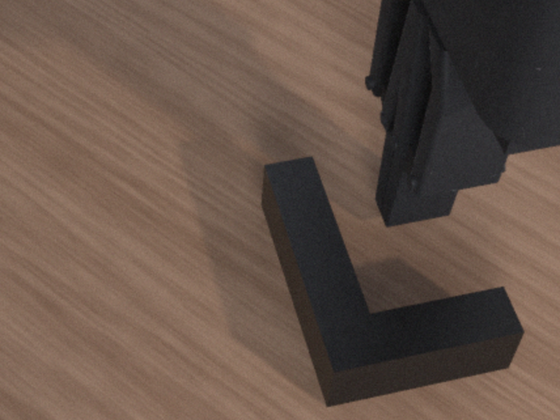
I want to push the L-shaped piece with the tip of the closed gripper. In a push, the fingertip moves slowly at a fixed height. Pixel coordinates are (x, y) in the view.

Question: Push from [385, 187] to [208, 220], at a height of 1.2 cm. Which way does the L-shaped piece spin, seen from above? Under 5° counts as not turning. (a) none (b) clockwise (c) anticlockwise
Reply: c
